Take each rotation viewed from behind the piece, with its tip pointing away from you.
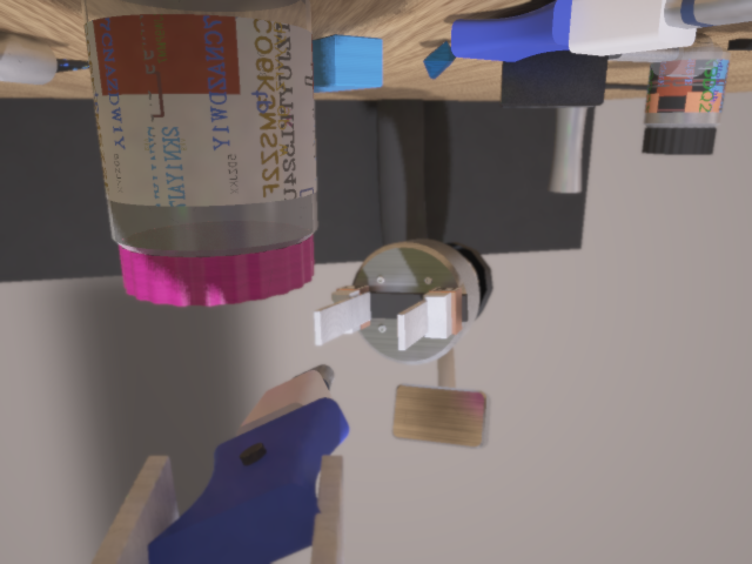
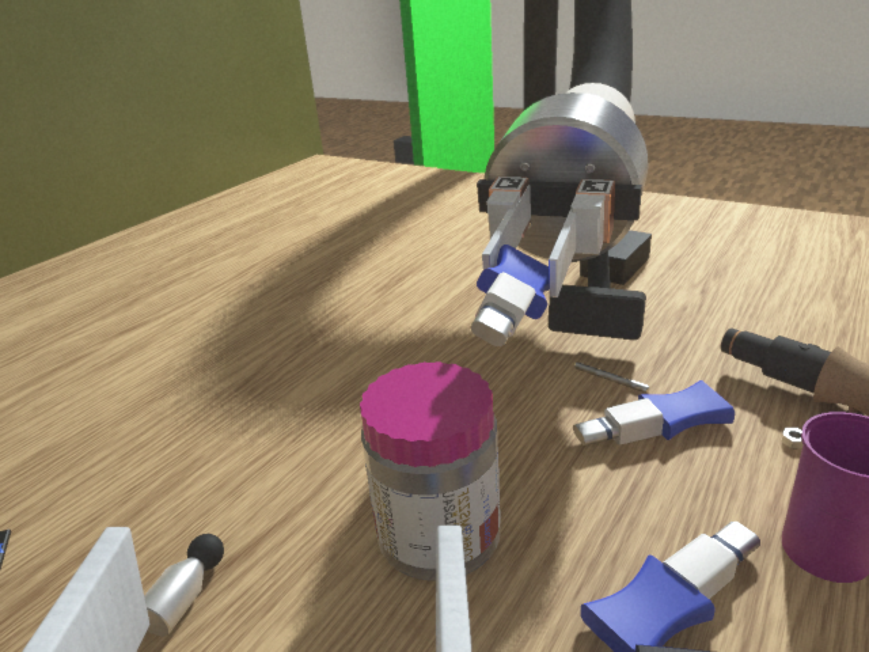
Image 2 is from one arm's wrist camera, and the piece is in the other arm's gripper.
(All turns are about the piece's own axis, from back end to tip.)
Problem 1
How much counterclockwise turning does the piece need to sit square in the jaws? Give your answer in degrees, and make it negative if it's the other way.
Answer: -26.3
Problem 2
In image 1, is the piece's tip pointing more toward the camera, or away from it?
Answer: away
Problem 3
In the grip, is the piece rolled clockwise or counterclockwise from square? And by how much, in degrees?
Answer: 26.3 degrees counterclockwise
